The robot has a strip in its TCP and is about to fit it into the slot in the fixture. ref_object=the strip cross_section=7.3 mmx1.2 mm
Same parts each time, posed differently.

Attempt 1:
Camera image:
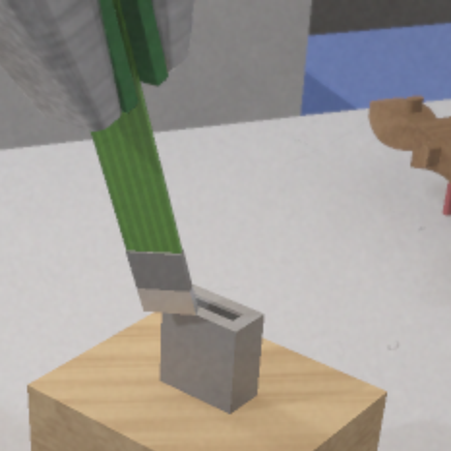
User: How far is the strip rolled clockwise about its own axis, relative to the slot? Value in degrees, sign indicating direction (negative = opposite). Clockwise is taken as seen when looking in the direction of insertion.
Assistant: -20

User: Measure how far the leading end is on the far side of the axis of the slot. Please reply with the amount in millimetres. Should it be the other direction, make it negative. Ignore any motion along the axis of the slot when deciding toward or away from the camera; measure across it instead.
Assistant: -2.8

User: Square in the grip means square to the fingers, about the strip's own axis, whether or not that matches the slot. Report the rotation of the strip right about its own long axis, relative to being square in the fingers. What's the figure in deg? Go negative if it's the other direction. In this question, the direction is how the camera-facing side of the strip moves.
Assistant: 20

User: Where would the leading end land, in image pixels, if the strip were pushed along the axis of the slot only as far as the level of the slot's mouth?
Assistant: (170, 315)

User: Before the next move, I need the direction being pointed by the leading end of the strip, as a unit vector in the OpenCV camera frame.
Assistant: [0.20, 0.63, 0.75]

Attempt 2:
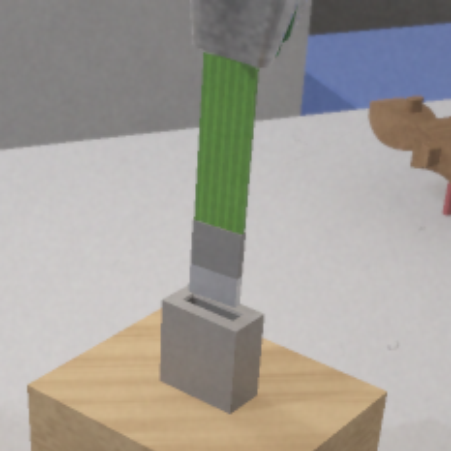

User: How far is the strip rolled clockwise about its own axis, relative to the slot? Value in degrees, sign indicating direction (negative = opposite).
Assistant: -4

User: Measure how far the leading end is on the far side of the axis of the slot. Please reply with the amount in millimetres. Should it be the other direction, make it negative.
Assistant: 0.0

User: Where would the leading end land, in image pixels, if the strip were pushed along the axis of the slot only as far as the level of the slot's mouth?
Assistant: (213, 306)

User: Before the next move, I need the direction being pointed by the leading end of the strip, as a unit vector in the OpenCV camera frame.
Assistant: [-0.05, 0.83, 0.56]

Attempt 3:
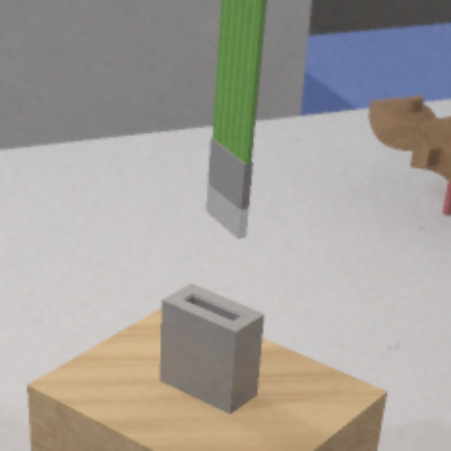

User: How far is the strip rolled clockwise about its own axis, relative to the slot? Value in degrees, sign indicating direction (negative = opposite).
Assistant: 19

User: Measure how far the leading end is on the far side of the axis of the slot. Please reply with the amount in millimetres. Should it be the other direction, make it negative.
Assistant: -1.8

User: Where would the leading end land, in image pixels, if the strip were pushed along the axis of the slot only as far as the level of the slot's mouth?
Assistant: (220, 314)

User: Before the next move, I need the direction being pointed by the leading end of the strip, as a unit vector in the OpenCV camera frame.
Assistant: [-0.04, 0.72, 0.69]

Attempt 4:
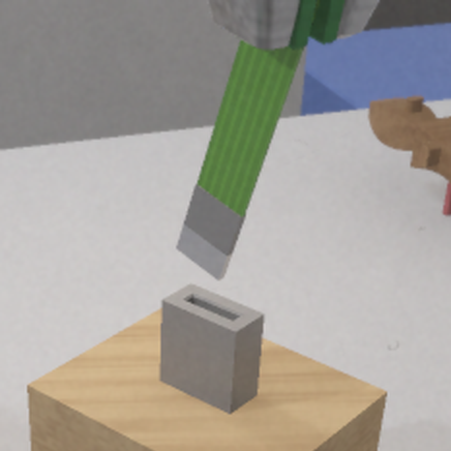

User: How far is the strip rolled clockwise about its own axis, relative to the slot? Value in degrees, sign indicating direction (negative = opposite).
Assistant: 0

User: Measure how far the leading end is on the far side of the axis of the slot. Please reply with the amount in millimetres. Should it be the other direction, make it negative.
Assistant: -1.7

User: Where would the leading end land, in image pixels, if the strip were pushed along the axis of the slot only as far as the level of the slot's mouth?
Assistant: (197, 312)

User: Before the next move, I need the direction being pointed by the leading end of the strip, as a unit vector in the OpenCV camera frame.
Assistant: [-0.24, 0.64, 0.73]

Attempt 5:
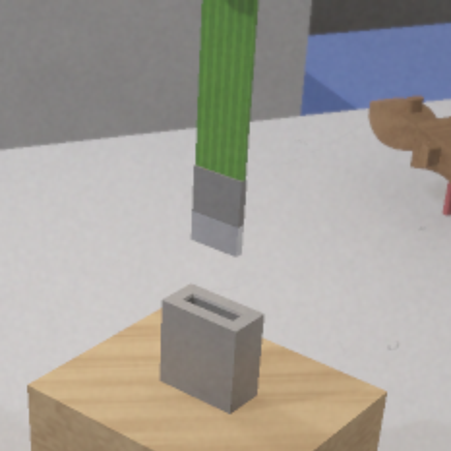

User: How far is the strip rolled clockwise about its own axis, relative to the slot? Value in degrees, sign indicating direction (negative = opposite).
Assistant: 0

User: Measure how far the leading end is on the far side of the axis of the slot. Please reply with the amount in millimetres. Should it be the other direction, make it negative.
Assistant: 0.0

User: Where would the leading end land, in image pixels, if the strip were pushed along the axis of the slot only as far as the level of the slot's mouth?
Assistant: (212, 306)

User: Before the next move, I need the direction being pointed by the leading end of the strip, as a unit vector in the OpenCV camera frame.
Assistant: [-0.03, 0.79, 0.61]

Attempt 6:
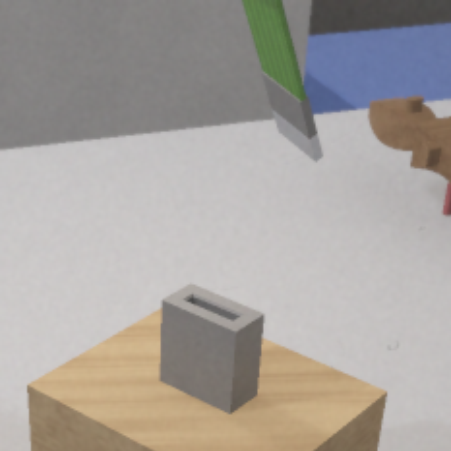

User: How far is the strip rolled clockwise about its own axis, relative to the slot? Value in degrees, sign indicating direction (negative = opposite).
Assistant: 18

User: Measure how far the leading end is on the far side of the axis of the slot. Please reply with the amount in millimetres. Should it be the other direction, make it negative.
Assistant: 1.6

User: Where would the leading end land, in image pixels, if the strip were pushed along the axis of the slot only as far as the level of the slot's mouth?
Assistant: (284, 305)

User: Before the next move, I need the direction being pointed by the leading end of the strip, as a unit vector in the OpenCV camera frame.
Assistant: [0.28, 0.44, 0.86]

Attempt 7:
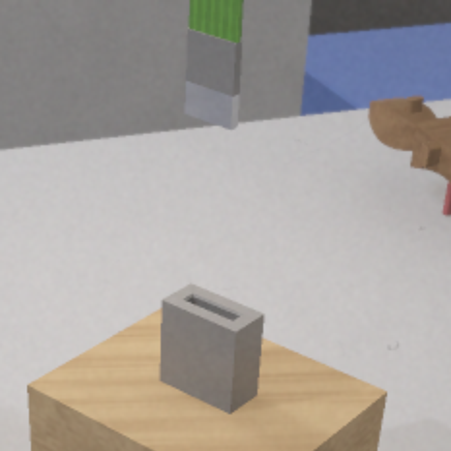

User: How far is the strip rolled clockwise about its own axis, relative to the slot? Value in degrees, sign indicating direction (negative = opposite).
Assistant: 3

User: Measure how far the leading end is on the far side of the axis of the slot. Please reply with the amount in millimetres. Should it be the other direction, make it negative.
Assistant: 0.8

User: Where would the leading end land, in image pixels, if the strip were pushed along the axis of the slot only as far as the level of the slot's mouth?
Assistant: (201, 303)

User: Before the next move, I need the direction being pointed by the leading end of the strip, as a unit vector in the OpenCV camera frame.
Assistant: [-0.03, 0.79, 0.61]

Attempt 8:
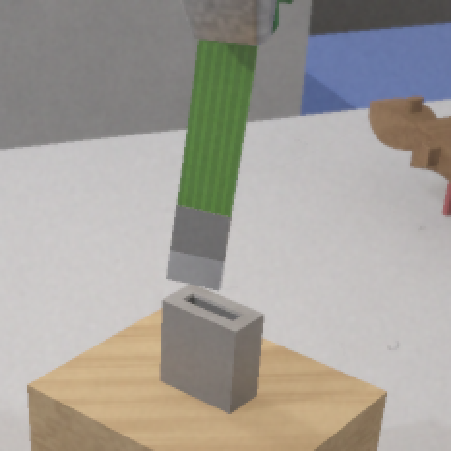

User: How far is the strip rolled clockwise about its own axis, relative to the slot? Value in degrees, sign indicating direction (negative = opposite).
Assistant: -20

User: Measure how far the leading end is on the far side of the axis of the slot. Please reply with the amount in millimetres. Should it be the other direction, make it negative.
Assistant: 2.7

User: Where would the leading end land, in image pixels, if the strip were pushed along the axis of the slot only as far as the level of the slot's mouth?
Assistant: (193, 295)

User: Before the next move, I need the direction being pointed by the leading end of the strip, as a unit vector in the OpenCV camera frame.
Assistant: [-0.13, 0.87, 0.48]
